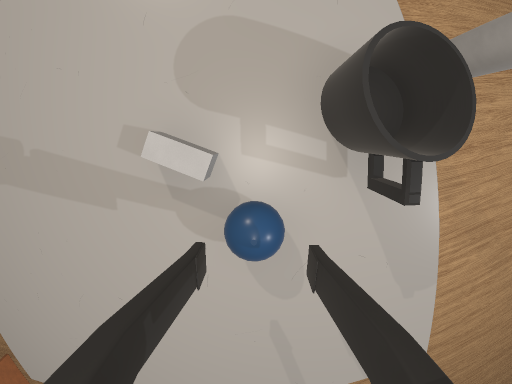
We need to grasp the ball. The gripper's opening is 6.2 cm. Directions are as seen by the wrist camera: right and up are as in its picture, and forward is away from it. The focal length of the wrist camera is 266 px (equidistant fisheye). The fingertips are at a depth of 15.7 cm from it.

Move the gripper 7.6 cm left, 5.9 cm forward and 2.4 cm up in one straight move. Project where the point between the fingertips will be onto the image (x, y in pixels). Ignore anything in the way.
[166, 211]

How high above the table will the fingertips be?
1.2 cm

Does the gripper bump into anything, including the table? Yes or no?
Yes

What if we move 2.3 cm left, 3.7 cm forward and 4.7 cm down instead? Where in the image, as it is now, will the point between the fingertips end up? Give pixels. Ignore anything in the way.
[226, 304]

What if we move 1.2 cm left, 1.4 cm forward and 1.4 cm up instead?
[238, 232]
